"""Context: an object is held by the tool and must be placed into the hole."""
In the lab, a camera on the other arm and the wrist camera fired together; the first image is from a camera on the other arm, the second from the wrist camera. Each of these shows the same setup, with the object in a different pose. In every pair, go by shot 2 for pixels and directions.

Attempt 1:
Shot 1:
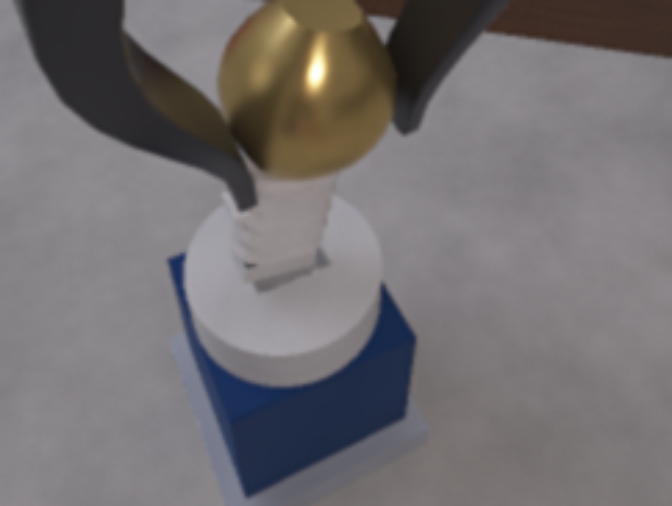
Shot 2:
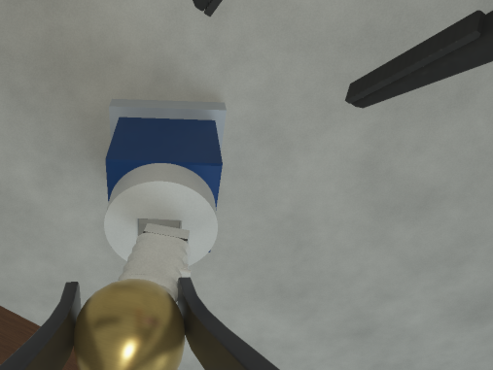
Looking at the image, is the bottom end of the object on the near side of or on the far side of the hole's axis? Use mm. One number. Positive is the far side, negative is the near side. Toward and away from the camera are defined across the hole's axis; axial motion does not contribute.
-1.4

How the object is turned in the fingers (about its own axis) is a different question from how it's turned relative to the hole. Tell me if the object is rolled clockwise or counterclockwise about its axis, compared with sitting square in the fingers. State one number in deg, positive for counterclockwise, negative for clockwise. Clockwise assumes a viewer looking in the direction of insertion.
-1

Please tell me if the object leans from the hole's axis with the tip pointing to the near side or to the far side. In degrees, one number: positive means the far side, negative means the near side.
0

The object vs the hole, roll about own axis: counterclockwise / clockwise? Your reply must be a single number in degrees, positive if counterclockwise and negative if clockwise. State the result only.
-1
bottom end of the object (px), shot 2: (168, 234)
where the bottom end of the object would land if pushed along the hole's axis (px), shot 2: (168, 227)
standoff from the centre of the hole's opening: 5.9 mm

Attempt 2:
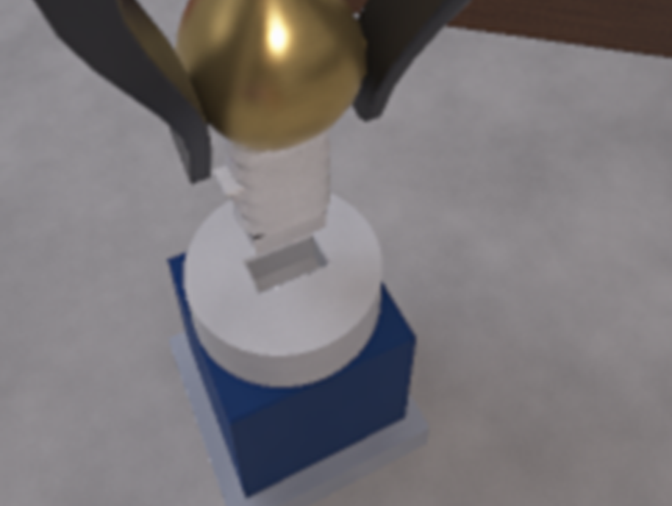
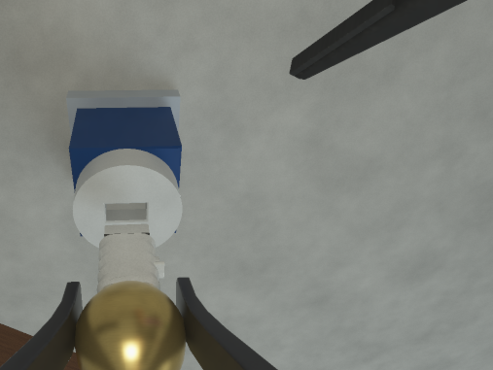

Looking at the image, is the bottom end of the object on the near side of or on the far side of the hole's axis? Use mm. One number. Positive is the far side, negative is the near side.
+0.2

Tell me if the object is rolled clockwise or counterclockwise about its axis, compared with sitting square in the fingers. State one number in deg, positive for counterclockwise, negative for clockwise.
0

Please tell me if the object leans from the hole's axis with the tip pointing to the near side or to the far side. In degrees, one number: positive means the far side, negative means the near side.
0

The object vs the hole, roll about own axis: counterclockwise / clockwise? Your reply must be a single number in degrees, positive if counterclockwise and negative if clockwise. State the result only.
0
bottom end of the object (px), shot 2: (126, 232)
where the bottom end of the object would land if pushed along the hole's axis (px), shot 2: (126, 213)
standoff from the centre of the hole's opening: 17.0 mm

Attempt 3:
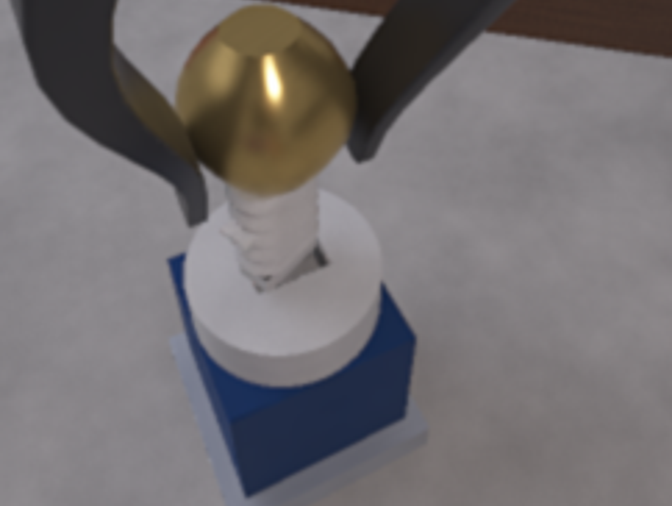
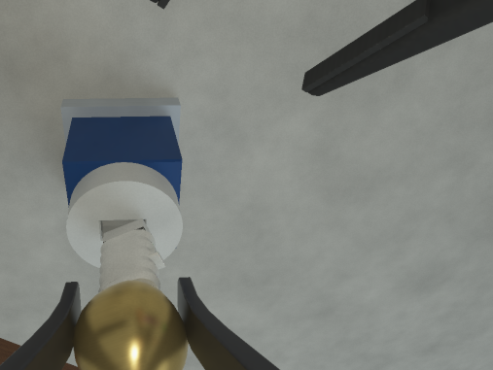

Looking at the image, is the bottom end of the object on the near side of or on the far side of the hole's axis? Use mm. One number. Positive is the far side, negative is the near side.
+0.5

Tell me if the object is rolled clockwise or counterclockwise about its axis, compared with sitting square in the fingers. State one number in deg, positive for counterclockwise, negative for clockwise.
+24

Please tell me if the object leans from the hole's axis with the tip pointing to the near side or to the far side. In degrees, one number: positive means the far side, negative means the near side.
0

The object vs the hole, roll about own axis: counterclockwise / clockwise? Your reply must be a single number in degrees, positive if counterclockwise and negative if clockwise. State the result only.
+24
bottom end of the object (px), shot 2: (127, 232)
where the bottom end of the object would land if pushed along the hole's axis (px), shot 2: (127, 230)
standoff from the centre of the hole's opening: 1.7 mm

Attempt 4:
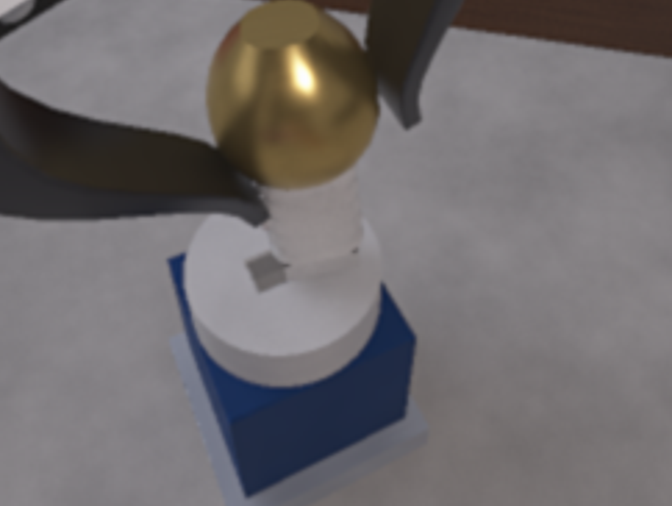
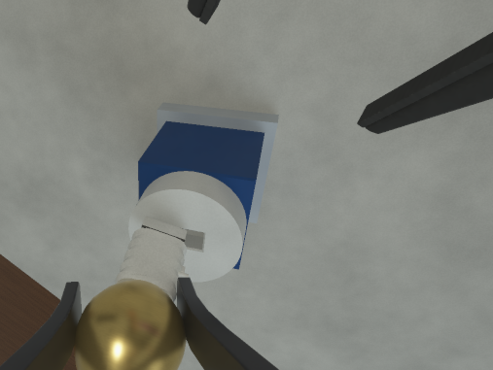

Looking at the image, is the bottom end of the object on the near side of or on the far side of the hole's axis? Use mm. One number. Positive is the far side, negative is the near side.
-2.2

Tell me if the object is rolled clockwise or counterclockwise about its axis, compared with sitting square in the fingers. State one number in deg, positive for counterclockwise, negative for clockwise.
-14

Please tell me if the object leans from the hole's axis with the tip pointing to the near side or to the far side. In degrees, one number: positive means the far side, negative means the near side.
-2

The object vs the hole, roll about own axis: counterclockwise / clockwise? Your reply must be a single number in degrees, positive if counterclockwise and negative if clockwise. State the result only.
-16
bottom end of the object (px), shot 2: (163, 230)
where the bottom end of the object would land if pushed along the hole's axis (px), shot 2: (164, 227)
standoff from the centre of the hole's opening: 2.2 mm

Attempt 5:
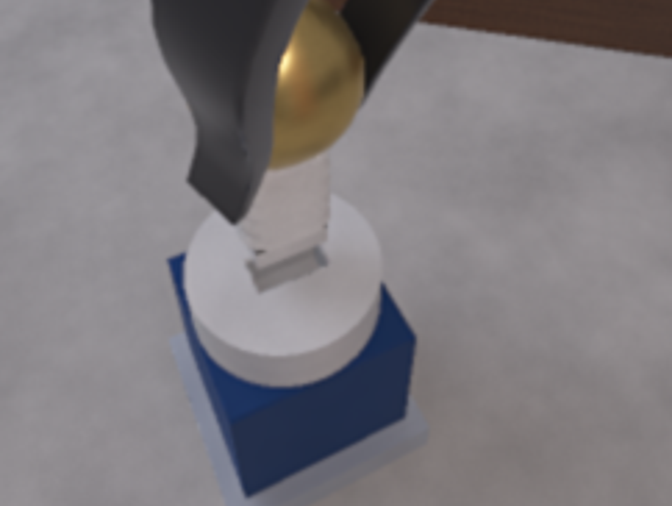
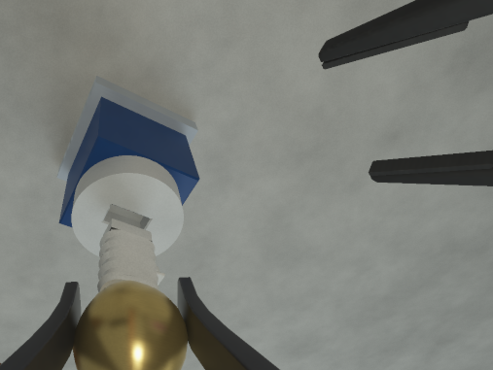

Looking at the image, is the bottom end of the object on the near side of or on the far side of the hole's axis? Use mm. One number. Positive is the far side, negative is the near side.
+0.1

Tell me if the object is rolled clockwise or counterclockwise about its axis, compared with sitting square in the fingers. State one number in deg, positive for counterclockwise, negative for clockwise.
-26

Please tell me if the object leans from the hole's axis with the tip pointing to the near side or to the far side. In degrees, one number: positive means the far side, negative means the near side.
0

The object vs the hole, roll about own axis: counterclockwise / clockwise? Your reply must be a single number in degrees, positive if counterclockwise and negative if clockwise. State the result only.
0
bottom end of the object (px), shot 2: (127, 232)
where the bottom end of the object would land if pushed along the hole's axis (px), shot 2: (126, 220)
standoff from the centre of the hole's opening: 10.1 mm

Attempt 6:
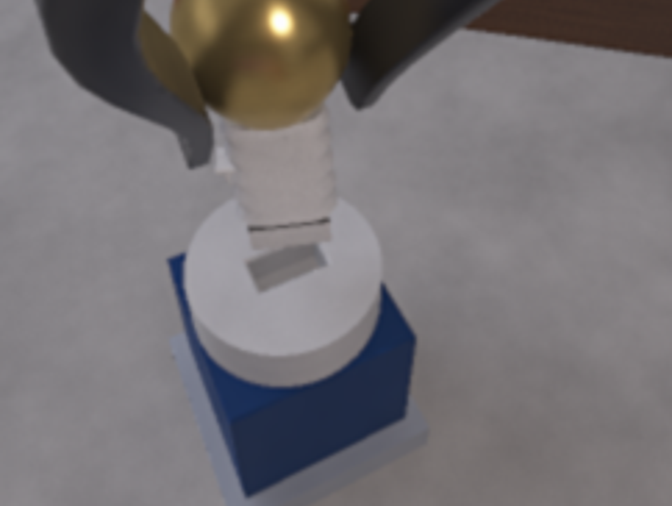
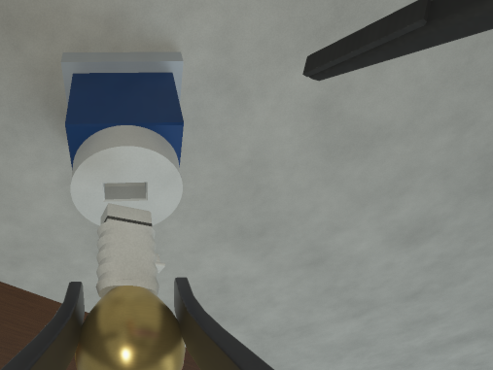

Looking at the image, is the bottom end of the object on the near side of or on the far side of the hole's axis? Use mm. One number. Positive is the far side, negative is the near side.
-5.2

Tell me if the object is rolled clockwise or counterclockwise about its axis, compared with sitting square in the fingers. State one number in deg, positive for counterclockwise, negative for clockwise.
-21

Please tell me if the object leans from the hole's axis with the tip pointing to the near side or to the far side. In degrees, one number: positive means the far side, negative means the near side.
-10

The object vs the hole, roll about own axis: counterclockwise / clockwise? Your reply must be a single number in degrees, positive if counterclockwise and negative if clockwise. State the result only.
-21
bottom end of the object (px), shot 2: (125, 213)
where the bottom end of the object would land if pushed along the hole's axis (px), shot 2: (124, 184)
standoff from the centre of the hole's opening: 21.4 mm
